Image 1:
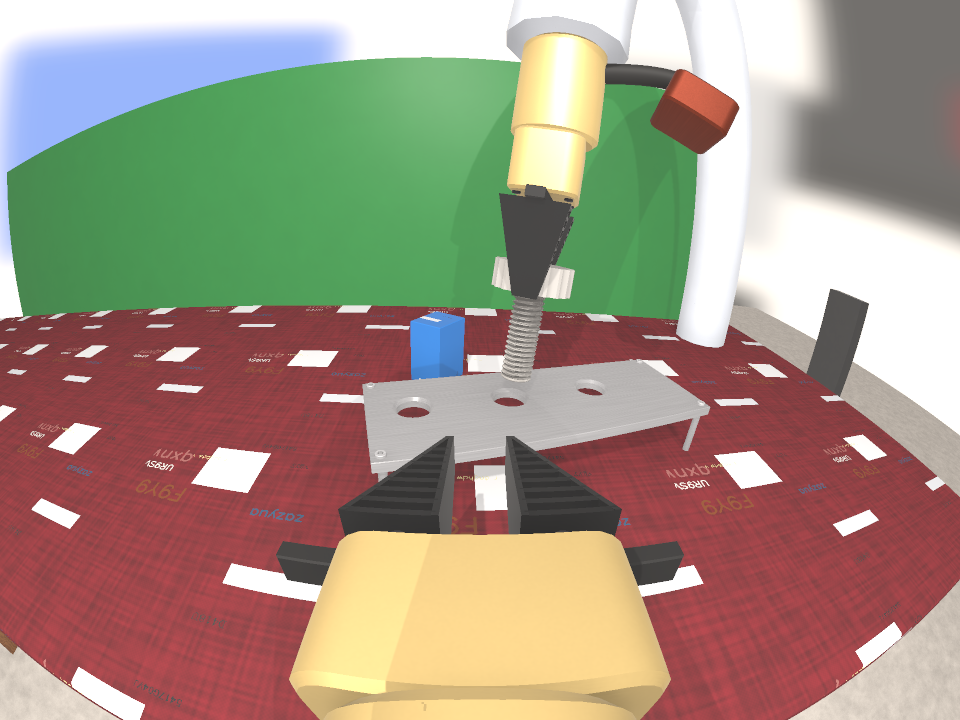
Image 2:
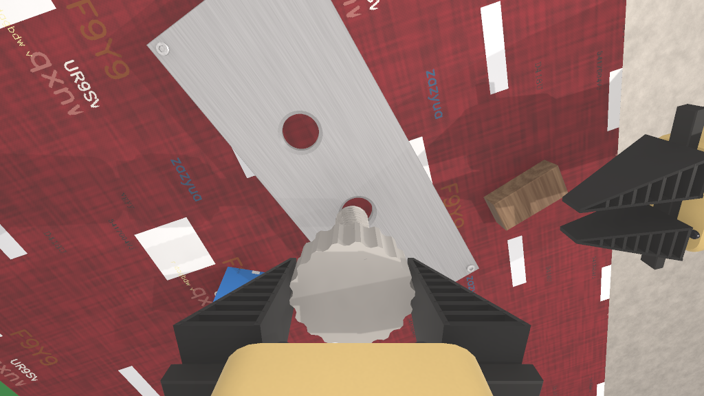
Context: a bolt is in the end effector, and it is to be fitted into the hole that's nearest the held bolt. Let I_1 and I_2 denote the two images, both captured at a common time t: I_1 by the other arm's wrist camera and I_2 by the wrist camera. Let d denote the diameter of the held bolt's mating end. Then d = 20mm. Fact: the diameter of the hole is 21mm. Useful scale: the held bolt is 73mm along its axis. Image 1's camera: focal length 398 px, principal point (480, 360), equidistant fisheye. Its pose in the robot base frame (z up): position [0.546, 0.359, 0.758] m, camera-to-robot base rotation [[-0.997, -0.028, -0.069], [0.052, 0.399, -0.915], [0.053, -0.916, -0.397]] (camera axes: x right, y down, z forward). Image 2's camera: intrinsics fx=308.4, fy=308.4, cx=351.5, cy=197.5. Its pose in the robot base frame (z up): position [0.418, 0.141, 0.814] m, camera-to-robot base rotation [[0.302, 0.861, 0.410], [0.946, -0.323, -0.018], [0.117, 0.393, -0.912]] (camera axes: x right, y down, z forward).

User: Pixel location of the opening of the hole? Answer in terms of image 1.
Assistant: (509, 396)
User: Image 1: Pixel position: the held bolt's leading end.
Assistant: (515, 377)
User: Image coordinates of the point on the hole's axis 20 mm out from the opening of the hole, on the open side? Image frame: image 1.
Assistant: (512, 368)
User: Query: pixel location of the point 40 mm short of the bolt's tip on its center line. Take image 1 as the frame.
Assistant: (526, 316)
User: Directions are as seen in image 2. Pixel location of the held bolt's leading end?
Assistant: (352, 220)
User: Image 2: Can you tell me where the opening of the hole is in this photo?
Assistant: (357, 213)
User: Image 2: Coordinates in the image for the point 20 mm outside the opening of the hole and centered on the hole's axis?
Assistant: (362, 228)
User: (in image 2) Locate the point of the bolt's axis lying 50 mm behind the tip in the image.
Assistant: (352, 265)
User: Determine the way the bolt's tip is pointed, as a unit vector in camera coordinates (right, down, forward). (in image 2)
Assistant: [0.00, -0.34, 0.94]
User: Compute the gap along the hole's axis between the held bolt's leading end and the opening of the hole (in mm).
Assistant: 12 mm
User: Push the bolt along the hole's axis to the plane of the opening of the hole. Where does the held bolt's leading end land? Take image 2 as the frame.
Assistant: (349, 211)
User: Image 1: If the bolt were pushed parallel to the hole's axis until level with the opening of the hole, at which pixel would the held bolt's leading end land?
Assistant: (513, 393)
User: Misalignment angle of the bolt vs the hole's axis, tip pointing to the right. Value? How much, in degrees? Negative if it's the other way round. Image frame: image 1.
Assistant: -4
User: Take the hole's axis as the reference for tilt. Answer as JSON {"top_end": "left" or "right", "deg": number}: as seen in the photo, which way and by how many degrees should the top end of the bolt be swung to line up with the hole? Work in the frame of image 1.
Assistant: {"top_end": "left", "deg": 4}
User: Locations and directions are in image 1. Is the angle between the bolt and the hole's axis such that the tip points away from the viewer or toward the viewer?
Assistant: toward
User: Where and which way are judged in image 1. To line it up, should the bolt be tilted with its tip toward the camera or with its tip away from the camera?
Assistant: Tilt it 6° with its tip away from the camera.
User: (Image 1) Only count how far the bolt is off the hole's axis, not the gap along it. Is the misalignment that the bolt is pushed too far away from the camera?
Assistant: Yes
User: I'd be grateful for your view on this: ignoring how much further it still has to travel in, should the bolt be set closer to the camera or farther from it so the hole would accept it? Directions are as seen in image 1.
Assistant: closer
